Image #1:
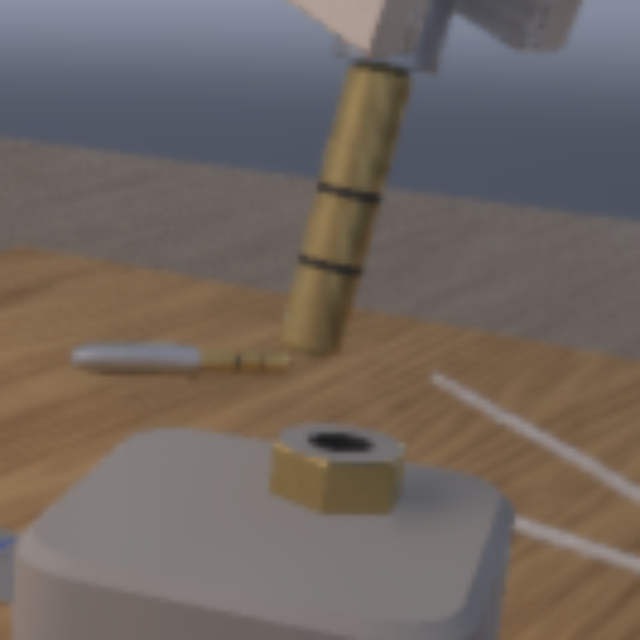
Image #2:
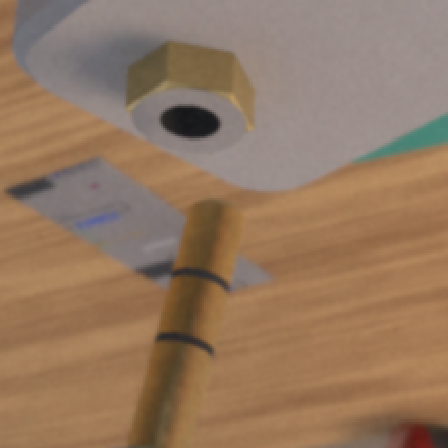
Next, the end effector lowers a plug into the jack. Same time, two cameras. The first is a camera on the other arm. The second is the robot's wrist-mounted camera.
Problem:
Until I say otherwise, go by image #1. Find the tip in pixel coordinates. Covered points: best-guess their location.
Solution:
(307, 353)
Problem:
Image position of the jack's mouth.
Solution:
(340, 443)
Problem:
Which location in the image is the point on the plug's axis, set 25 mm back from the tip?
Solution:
(369, 113)
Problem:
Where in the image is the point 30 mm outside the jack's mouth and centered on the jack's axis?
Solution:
(369, 156)
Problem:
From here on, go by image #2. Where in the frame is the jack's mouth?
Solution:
(190, 121)
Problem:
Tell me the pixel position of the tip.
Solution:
(219, 208)
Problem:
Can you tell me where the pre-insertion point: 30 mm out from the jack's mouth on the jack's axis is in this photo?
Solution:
(178, 376)
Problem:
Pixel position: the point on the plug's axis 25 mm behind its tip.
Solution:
(165, 419)
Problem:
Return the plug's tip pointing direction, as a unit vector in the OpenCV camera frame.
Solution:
[0.18, -0.93, 0.31]
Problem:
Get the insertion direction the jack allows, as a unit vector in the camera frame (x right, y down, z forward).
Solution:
[-0.01, -0.95, 0.32]
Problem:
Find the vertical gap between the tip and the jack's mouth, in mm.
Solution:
9 mm
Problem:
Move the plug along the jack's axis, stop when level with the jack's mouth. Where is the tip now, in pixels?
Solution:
(222, 134)
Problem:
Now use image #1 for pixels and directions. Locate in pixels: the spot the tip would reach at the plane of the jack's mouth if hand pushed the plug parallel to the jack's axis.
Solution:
(299, 438)
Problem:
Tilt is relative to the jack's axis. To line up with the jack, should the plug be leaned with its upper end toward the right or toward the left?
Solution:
Its upper end should be leaned toward the left.
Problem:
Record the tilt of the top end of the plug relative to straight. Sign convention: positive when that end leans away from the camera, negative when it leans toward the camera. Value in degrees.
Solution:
7°
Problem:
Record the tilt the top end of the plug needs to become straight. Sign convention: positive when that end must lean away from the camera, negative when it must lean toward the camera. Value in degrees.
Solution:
-7°
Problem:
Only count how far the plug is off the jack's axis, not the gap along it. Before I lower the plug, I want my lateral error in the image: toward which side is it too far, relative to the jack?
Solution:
The left.
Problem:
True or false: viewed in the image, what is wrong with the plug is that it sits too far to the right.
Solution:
False
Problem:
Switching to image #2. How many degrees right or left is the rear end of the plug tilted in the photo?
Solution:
11° left.
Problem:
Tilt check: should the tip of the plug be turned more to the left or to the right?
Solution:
left
